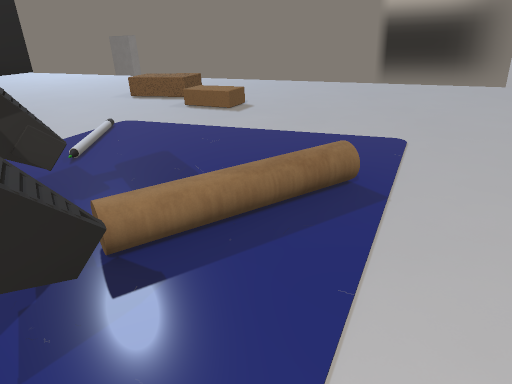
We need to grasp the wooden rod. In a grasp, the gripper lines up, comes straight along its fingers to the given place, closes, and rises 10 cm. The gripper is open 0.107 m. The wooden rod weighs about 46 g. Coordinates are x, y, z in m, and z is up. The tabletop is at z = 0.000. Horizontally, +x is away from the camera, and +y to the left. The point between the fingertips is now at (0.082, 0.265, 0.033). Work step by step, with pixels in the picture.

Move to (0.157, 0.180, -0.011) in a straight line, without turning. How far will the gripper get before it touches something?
Path of the gripper's tip: (69, 189) to (269, 202)
Height above the table: 0.033 m to -0.011 m
After 0.075 m, a finger hits the table at (253, 256).
Answer: About 0.075 m
